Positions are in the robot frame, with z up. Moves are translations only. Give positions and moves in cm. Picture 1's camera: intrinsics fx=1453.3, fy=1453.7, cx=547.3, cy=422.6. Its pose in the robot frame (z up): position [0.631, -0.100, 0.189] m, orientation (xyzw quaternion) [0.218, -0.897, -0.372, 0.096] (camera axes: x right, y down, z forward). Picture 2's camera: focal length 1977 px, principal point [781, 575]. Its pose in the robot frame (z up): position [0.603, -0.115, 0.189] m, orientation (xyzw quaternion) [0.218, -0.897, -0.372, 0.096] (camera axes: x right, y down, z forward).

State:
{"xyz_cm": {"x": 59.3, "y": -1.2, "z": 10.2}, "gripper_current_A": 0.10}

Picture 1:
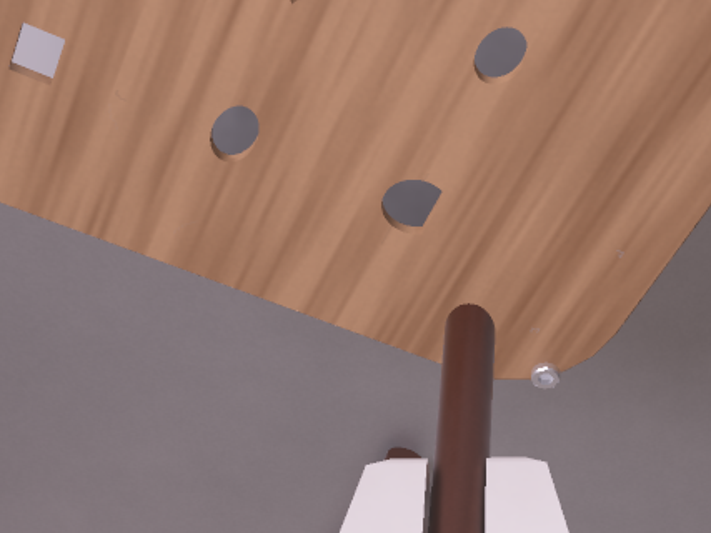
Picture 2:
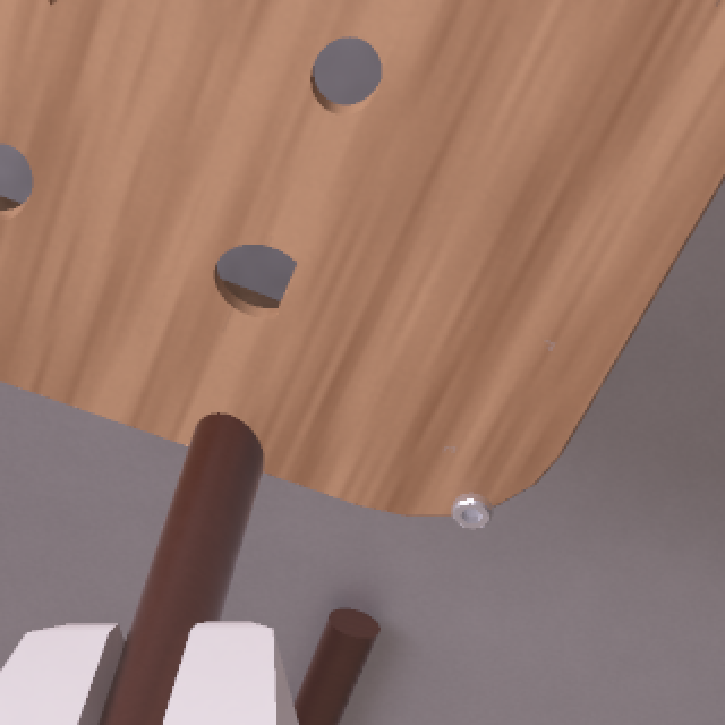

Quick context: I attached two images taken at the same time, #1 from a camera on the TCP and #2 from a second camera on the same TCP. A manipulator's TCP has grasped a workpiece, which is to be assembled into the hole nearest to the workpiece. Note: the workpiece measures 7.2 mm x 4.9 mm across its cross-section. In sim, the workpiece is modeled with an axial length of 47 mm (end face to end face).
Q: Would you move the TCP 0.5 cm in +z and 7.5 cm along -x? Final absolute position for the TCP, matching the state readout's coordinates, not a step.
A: {"x": 51.8, "y": -1.2, "z": 10.7}
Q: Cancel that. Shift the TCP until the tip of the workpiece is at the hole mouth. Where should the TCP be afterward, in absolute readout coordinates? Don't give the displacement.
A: {"x": 59.2, "y": -1.6, "z": 5.7}
